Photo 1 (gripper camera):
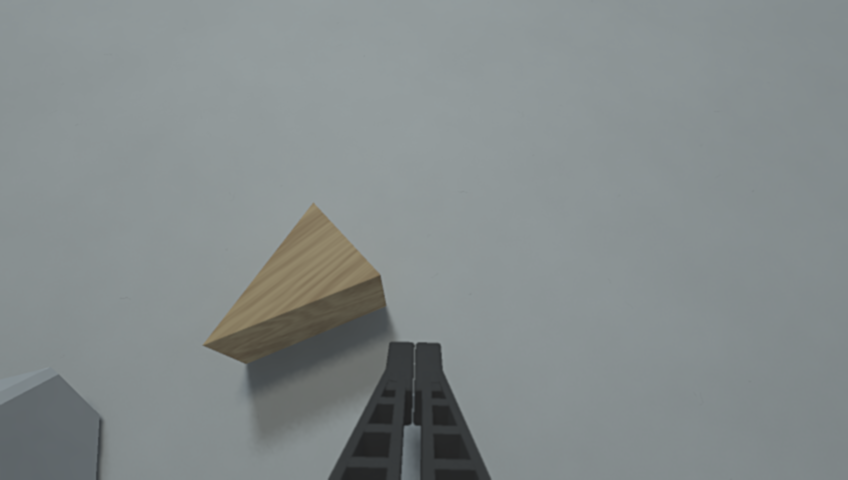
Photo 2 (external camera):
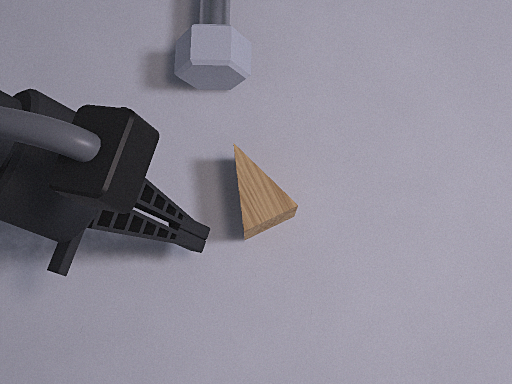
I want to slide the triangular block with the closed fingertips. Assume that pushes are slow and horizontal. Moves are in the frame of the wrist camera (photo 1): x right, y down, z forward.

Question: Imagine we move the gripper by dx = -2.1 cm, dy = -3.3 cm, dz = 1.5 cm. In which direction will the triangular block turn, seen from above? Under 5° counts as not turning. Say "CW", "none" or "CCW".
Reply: CCW
